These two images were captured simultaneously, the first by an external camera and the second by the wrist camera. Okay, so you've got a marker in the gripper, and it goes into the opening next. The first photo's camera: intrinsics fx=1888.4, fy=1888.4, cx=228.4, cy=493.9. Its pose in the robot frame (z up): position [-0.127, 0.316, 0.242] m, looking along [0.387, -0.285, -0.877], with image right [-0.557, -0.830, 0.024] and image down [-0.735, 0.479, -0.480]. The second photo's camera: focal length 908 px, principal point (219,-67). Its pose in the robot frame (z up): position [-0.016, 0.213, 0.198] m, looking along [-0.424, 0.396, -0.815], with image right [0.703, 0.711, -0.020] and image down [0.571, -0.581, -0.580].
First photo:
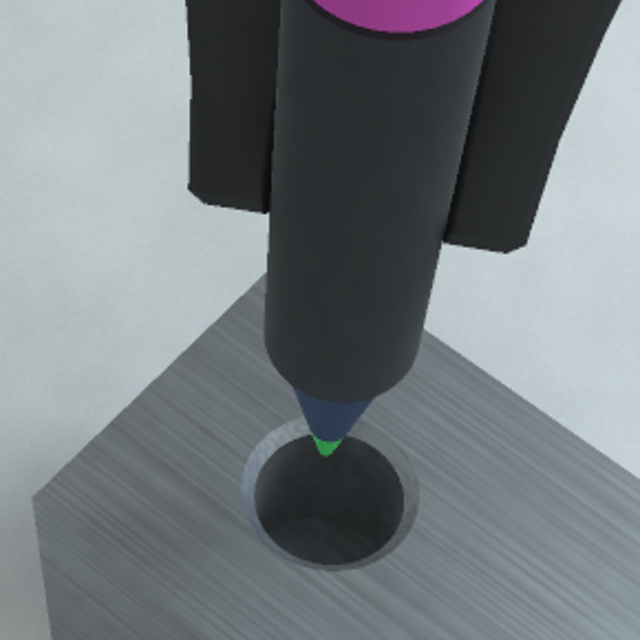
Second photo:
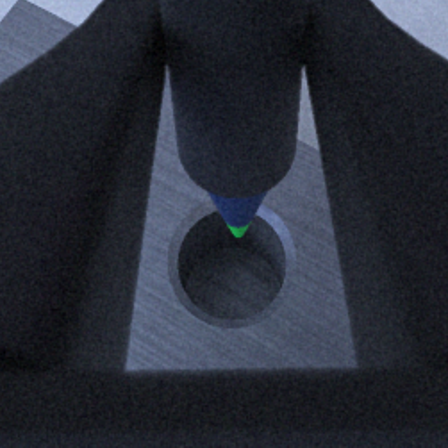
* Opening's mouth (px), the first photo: (330,491)
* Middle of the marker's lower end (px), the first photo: (325,449)
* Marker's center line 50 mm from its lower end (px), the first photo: (357,218)
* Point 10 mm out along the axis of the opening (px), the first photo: (336,448)
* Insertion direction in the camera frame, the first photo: [-0.02, 0.48, 0.88]
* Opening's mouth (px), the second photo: (231,259)
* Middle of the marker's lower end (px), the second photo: (238,232)
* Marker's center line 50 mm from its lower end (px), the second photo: (235,49)
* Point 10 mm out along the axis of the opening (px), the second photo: (231,241)
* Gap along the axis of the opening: 11 mm
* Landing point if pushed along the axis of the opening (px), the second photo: (238,253)
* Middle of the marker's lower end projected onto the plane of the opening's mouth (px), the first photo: (319,496)
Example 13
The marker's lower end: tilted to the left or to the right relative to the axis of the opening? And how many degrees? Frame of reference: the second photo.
0°
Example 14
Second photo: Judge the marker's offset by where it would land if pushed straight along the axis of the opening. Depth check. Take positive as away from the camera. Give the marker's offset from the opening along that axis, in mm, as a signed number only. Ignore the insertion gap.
+1
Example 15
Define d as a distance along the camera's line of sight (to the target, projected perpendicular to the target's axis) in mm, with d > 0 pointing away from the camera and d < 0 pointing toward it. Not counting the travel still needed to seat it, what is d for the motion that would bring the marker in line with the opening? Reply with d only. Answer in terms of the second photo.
-1
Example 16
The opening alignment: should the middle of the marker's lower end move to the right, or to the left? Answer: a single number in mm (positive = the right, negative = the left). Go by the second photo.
-1
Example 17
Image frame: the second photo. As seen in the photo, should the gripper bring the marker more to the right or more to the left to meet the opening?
It should bring it more to the left.
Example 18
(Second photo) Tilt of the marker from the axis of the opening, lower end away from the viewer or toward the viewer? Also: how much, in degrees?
Toward, 6°
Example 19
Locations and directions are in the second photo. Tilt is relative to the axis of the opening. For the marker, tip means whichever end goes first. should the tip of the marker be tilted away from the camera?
yes
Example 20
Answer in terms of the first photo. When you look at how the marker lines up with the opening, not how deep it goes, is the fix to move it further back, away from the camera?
Yes
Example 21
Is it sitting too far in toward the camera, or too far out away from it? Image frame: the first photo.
Too far in toward the camera
